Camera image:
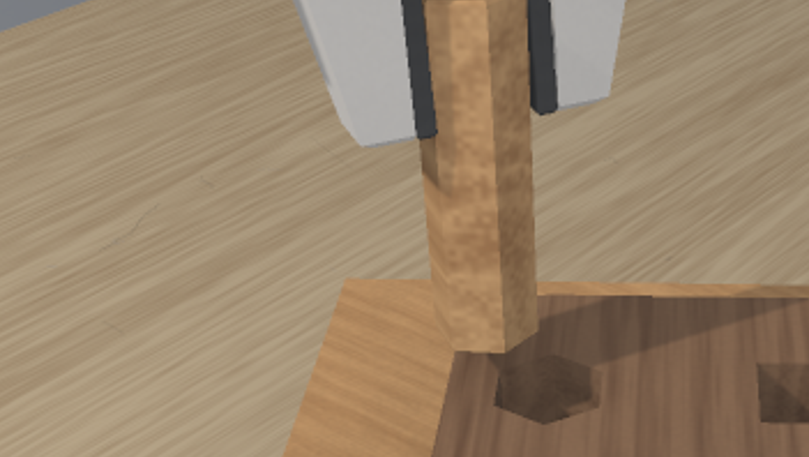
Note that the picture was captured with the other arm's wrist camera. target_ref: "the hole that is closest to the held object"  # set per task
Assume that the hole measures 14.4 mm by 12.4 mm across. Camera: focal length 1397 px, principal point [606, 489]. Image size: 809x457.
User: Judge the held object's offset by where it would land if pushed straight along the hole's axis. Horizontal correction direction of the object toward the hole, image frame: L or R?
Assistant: R
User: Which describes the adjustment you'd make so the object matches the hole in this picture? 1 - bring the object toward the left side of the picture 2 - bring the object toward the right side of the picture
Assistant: 2
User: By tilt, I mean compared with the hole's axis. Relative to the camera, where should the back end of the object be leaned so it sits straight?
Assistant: Toward the camera
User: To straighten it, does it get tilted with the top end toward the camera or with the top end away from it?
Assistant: Top toward
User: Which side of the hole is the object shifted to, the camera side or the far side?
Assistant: The far side, 6 mm.
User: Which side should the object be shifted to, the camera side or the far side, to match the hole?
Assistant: The camera side, 6 mm.
